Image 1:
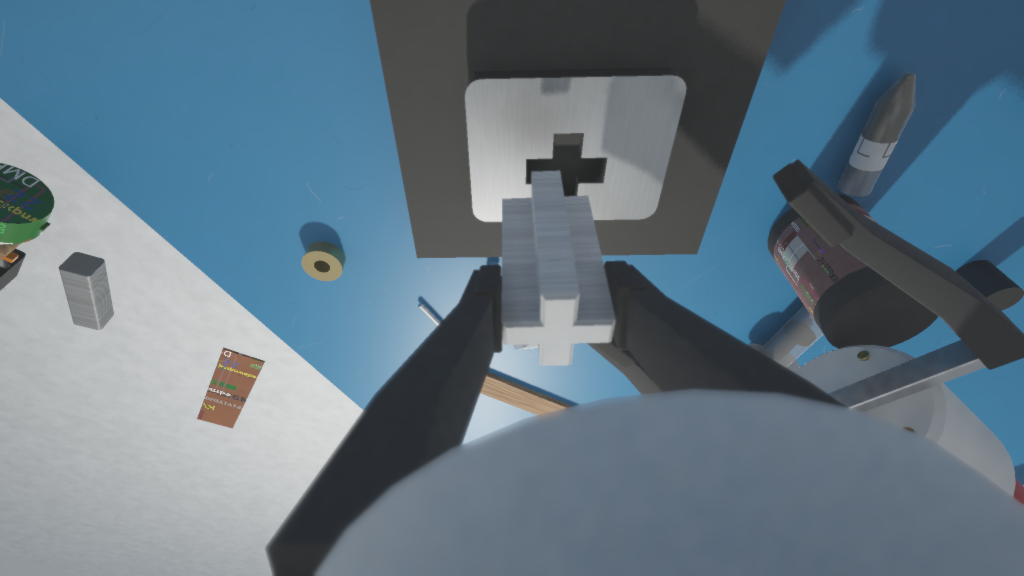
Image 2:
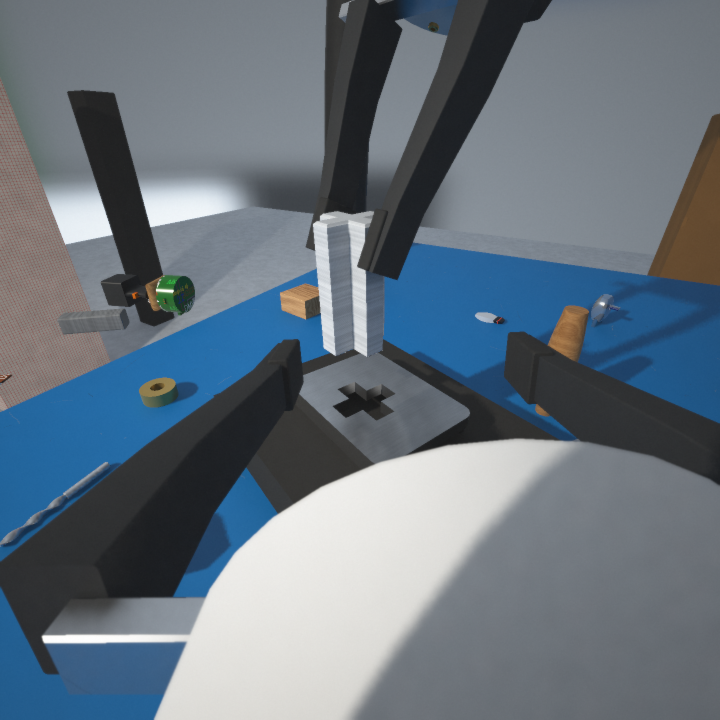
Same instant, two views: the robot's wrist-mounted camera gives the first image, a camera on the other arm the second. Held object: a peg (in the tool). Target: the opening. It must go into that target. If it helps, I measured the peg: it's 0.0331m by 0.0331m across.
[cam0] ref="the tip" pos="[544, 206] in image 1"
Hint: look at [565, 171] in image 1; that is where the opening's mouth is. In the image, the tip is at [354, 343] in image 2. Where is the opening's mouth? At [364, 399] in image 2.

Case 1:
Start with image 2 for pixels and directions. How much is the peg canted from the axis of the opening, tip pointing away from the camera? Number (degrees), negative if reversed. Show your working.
If it were straight, the peg would be seen about 61° from end-on
It's seen about 60° from end-on
Its back end leans 61 - 60 = 1° toward the camera, so its tip points away from the camera
Final answer: 1
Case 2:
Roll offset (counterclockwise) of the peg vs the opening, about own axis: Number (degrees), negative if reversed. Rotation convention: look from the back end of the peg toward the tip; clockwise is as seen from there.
1
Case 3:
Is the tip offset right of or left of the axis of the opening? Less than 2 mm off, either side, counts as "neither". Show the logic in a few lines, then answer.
Tip at [354, 343], opening at [364, 399]
Gap along the axis ≈ 30.2 mm
Pushed straight in, it lands at [354, 389]
Its miss has a component of 10.1 px left
Scale that way ≈ 1.76 px/mm
Offset = 10.1 / 1.76 = 5.7 mm
Final answer: left
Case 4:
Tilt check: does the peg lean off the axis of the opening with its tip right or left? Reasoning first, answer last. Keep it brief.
Tip at [354, 343]
50 mm back along its center line: [351, 250]
If it were straight, that would be at [354, 250]
The difference has a component of 3.3 px left
At about 2.13 px/mm, that's 3.3 / 2.13 = 1.5 mm
Its back end leans asin(1.5 / 50) = 2° that way, so its tip points right
Final answer: right
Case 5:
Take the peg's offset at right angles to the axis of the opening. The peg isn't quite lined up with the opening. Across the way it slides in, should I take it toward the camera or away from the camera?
toward
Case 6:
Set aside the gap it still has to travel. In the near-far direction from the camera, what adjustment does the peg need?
Move it nearer the camera.
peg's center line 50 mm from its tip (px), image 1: [554, 298]
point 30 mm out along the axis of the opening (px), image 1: [573, 209]
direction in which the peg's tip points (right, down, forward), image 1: [0.01, -0.72, 0.70]
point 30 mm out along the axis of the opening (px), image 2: [365, 353]
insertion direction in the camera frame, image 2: [-0.01, 0.86, 0.52]
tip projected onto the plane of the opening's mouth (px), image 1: [539, 168]
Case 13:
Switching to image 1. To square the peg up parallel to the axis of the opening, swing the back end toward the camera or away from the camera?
toward
